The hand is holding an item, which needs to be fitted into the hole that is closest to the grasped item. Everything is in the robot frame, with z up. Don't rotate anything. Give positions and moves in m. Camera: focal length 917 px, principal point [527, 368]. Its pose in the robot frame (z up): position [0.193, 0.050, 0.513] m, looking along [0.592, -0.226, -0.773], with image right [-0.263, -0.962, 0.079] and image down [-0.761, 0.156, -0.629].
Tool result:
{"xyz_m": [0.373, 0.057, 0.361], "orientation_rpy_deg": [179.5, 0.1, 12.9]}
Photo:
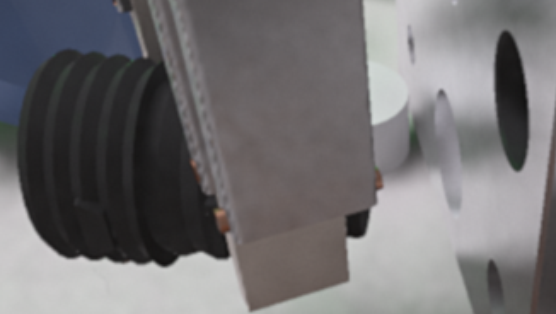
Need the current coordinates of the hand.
[0.373, 0.057, 0.361]

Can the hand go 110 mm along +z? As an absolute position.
[0.373, 0.057, 0.471]
